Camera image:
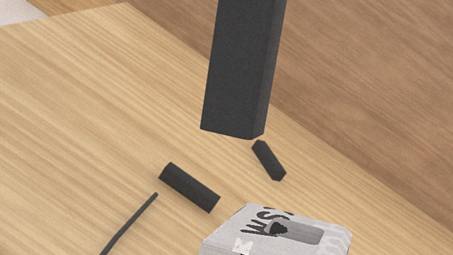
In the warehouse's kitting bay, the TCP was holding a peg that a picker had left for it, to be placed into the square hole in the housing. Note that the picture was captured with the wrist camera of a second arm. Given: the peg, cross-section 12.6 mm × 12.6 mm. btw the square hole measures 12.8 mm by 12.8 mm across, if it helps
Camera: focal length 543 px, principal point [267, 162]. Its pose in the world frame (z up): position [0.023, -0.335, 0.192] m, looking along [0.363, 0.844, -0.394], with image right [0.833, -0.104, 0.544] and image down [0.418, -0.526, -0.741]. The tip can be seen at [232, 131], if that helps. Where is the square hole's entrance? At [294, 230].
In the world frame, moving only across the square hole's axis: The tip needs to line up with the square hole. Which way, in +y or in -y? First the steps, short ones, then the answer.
Move right ≈ 18.5 mm, along [0.90, -0.20, 0.40]
Move away from the camera ≈ -3.7 mm, along [0.30, 0.93, -0.20]
y: 18.5 × -0.2 + -3.7 × 0.93 = -7.1 mm
Answer: -y
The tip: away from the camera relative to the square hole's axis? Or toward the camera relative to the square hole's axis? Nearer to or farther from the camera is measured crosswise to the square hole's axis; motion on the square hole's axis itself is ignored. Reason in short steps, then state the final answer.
Tip at [232, 131], square hole at [294, 230]
Gap along the axis ≈ 19.6 mm
Pushed straight in, it lands at [218, 210]
Its miss has a component of 5.1 px away from the camera
Scale that way ≈ 1.38 px/mm
Offset = 5.1 / 1.38 = 3.7 mm
Answer: away
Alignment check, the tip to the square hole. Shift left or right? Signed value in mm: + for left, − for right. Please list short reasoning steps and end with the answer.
Tip at [232, 131], square hole at [294, 230]
Gap along the axis ≈ 19.6 mm
Pushed straight in, it lands at [218, 210]
Its miss has a component of 78.6 px left
Scale that way ≈ 4.24 px/mm
Offset = 78.6 / 4.24 = 18.5 mm
Answer: -18.5
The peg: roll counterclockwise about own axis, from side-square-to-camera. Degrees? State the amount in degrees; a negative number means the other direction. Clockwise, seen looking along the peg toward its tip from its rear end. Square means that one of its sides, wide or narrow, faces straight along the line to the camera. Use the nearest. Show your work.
Across its tip, its midline runs from [207, 125] to [258, 136]
Square to the camera, that would run from [205, 126] to [259, 135]
So it's rolled about 18° clockwise
Answer: -18
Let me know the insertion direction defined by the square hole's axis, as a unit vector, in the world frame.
[0.33, -0.30, -0.90]
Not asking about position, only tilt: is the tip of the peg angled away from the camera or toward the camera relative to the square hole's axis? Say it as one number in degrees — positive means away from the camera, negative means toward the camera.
1
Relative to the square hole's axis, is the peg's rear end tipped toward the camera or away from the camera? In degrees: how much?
toward, 1 degree
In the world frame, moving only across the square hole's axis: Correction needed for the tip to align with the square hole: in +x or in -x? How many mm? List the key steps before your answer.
Move right ≈ 18.5 mm, along [0.90, -0.20, 0.40]
Move away from the camera ≈ -3.7 mm, along [0.30, 0.93, -0.20]
x: 18.5 × 0.9 + -3.7 × 0.3 = 15.5 mm
Answer: +x, 15.5 mm
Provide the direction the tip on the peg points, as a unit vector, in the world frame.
[0.34, -0.29, -0.89]
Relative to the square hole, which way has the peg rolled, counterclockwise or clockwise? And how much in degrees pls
clockwise, 1 degree
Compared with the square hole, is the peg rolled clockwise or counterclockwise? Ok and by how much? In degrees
clockwise, 1 degree
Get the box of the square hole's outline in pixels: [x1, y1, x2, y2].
[261, 216, 325, 246]
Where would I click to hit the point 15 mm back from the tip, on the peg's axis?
[242, 66]
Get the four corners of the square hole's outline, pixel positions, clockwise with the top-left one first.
[274, 216], [325, 229], [317, 246], [261, 231]
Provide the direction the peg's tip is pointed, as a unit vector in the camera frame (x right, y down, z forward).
[-0.17, 0.96, 0.24]
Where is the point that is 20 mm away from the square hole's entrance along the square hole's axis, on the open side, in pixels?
[312, 147]
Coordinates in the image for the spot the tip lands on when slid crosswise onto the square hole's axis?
[311, 149]
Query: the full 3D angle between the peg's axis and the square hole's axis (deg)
1 degree
